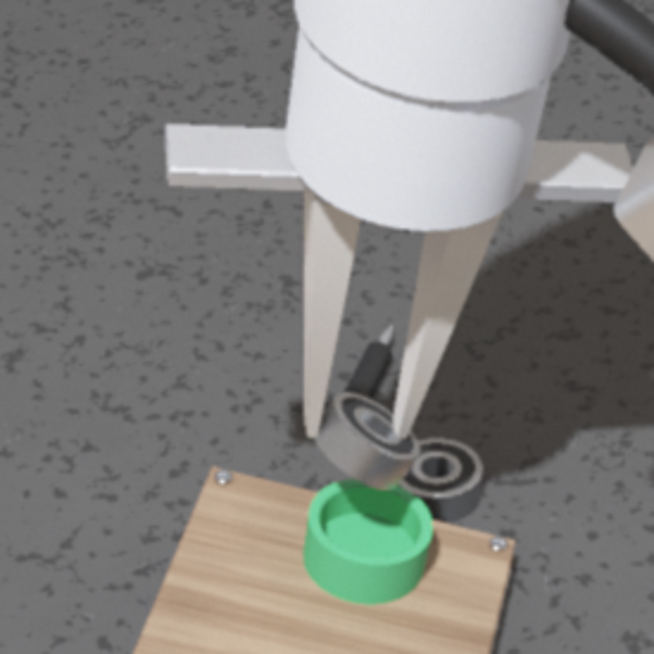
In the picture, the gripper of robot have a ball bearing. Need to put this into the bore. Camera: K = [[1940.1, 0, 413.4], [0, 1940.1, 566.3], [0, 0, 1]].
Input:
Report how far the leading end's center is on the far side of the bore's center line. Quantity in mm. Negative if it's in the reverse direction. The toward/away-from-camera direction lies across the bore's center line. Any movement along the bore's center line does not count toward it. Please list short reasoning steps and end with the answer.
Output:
Leading end at (356, 455), bore at (370, 520)
Gap along the axis ≈ 20.6 mm
Pushed straight in, it lands at (348, 502)
Its miss has a component of 14.2 px further from the camera
Scale that way ≈ 2.08 px/mm
Offset = 14.2 / 2.08 = 6.8 mm
Final answer: 6.8
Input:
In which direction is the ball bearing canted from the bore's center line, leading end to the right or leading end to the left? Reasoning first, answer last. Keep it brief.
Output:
Leading end at (356, 455)
10 mm back along its center line: (373, 432)
If it were straight, that would be at (360, 432)
The difference has a component of 12.8 px to the right
At about 3.16 px/mm, that's 12.8 / 3.16 = 4.1 mm
Its rear end leans asin(4.1 / 10) = 24° that way, so its leading end points to the left
Final answer: left
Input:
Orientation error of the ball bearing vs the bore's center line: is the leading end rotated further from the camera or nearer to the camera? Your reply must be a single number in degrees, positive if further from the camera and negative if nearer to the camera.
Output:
-16
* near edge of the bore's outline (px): (364, 555)
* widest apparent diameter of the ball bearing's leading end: 102 px
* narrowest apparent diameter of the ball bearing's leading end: 40 px
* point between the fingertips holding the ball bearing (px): (355, 430)
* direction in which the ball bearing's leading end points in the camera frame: [-0.55, 0.72, 0.42]
